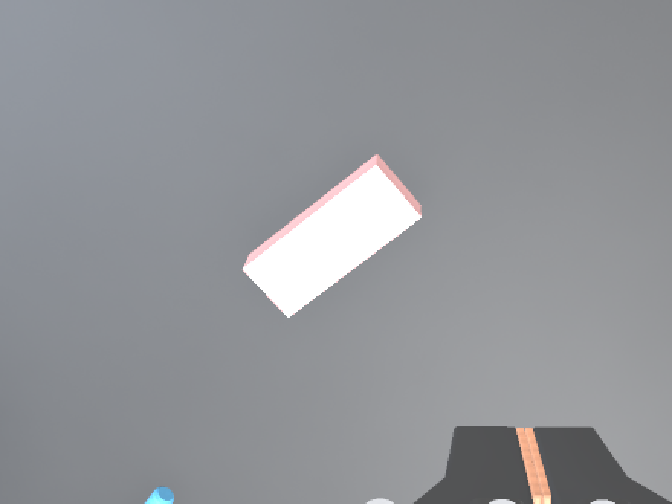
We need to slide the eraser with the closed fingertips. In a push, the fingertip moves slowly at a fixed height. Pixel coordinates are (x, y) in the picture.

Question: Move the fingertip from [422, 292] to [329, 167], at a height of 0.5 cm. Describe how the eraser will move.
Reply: It slides, and turns counterclockwise by about 55° (seen from above).
